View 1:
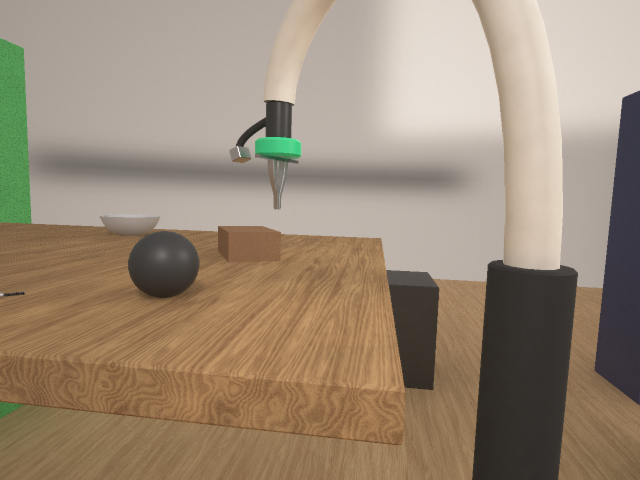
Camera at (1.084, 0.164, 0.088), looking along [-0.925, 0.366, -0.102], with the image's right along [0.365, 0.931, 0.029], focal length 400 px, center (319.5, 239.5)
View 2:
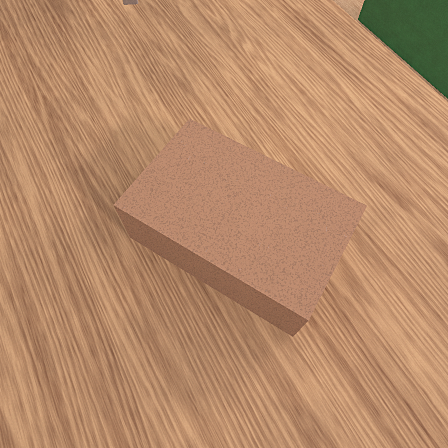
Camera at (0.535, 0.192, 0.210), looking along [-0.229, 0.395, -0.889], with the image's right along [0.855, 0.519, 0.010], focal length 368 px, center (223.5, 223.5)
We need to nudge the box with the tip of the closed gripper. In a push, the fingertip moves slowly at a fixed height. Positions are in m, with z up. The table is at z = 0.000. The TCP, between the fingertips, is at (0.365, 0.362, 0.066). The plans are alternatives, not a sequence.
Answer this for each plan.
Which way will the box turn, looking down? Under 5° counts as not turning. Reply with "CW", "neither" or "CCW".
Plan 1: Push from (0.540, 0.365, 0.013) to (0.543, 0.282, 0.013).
CW
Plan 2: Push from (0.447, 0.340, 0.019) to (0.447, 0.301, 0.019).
CCW
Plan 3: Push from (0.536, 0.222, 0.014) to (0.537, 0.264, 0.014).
CCW
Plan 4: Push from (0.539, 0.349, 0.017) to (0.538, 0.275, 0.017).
CW
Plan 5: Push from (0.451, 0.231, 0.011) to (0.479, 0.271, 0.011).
CW
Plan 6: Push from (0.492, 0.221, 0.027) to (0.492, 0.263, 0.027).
neither
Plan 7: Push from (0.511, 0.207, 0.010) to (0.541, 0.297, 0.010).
CCW
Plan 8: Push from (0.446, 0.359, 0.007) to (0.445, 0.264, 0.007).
CCW
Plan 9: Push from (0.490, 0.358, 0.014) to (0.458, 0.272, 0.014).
CCW
